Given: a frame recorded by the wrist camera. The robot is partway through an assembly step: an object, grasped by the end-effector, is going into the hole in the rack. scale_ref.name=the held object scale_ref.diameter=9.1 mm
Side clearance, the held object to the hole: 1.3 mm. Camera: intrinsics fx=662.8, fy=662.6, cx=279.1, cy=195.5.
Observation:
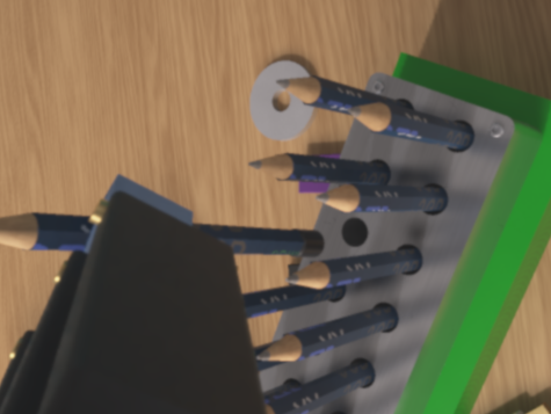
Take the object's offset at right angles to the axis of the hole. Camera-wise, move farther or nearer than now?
Farther

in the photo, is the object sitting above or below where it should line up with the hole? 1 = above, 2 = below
2

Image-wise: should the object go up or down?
Up

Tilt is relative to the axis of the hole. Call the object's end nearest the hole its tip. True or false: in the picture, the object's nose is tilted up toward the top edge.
False

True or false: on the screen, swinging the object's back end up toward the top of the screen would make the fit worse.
True

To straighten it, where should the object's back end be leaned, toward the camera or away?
It should be leaned toward the camera.

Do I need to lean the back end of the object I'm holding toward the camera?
Yes.

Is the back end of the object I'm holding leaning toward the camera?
No.
